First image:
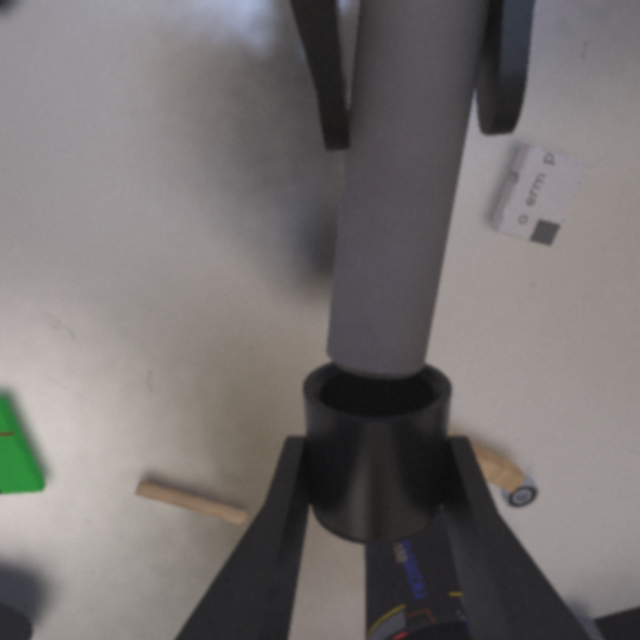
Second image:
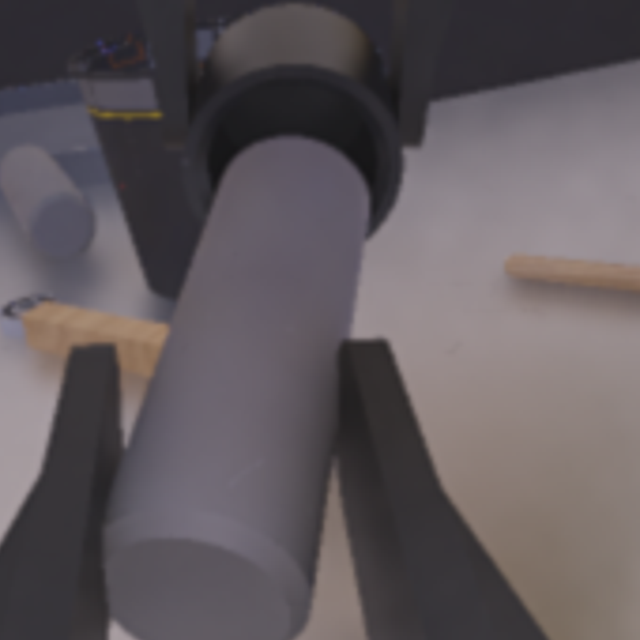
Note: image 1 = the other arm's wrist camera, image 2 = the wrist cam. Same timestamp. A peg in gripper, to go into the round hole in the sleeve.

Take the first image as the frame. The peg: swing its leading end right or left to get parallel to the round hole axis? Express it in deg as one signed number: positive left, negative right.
-7
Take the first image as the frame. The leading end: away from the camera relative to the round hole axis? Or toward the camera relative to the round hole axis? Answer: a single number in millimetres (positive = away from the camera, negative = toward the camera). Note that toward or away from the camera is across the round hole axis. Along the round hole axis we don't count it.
+2.7
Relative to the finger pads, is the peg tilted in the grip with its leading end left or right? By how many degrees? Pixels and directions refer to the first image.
Left, 12°
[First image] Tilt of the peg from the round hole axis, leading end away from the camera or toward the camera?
Toward
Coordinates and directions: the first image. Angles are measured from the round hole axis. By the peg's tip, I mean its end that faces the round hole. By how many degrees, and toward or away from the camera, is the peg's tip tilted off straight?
6 degrees, toward the camera.
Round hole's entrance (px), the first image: (377,383)
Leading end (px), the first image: (374,364)
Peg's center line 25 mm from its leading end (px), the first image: (391,242)
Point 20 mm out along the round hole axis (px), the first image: (377,291)
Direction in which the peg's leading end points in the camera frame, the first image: [-0.12, 0.91, 0.40]
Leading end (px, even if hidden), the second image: (295,198)
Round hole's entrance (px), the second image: (291,171)
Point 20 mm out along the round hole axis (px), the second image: (291,234)
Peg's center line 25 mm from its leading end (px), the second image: (269,301)
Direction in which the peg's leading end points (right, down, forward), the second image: [0.21, -0.59, 0.78]
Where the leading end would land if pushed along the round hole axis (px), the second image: (295,188)
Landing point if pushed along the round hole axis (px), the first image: (374,378)
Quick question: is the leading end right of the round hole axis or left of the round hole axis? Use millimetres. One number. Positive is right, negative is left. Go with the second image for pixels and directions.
+0.5
